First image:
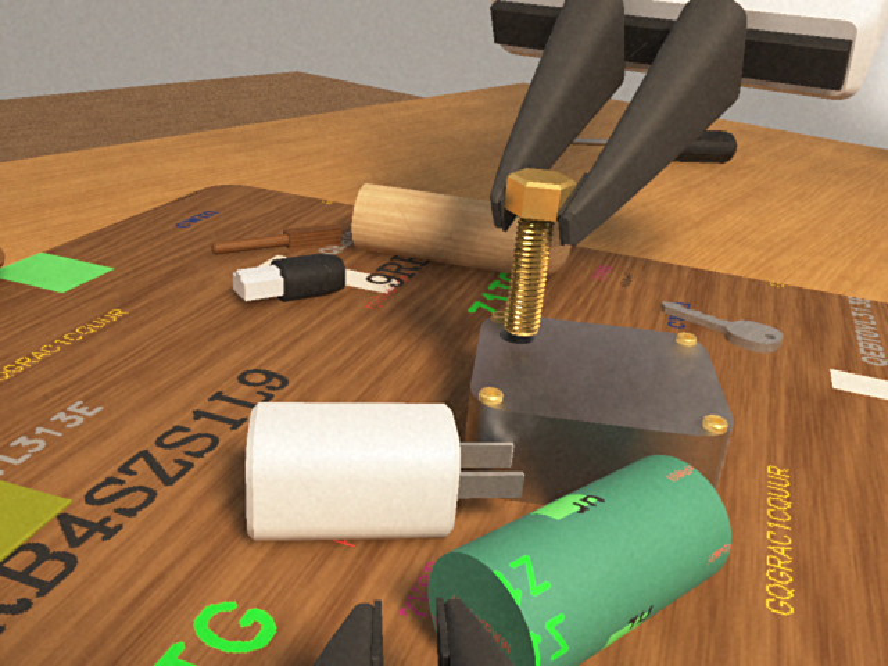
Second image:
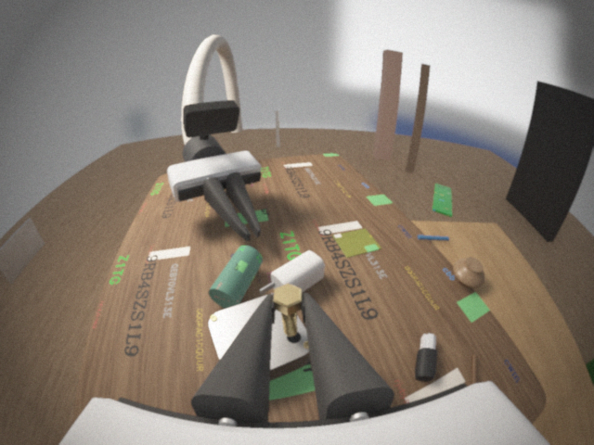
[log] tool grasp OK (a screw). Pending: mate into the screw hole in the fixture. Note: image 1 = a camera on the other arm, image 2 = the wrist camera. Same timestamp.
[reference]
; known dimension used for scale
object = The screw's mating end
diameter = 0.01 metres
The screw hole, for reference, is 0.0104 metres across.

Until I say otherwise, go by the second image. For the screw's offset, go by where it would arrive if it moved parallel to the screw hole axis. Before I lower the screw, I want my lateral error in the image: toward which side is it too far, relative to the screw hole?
The left.

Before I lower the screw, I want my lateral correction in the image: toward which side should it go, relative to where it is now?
The right.

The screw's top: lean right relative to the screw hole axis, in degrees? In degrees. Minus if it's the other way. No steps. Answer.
-1

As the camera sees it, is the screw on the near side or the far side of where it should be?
the far side

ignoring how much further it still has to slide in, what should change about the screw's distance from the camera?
make it closer

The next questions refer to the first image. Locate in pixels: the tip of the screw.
(520, 329)

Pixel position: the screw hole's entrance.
(517, 336)

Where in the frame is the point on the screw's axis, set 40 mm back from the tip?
(540, 191)

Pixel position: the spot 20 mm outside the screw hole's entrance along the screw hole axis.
(525, 271)

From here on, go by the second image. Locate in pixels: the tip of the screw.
(290, 330)

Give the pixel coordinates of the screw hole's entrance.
(293, 337)

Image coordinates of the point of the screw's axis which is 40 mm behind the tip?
(287, 298)

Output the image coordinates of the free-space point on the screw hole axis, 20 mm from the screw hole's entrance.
(293, 323)

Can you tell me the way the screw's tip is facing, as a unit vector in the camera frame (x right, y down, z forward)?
[0.02, 0.82, 0.58]

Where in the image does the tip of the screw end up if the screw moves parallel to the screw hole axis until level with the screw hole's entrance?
(290, 333)

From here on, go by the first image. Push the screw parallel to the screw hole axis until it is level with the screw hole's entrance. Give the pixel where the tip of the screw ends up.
(519, 342)

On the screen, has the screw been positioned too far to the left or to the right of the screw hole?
It has been positioned too far to the right.
